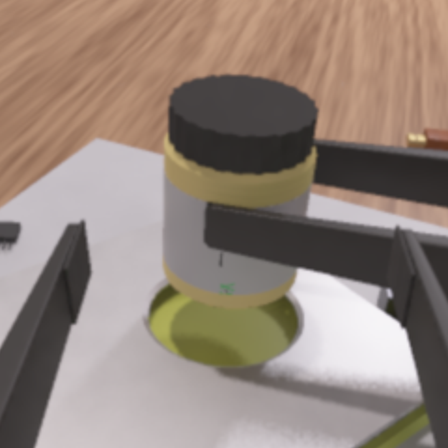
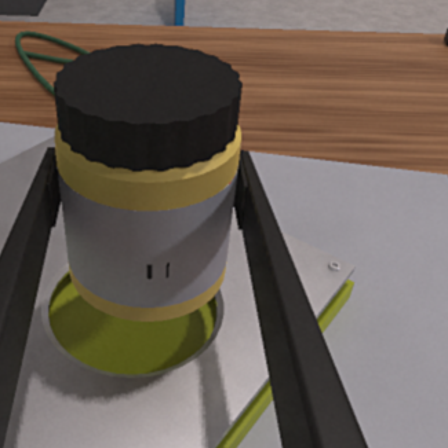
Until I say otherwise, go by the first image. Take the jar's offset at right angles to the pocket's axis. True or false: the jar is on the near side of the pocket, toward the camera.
False
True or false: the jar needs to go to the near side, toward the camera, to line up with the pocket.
True
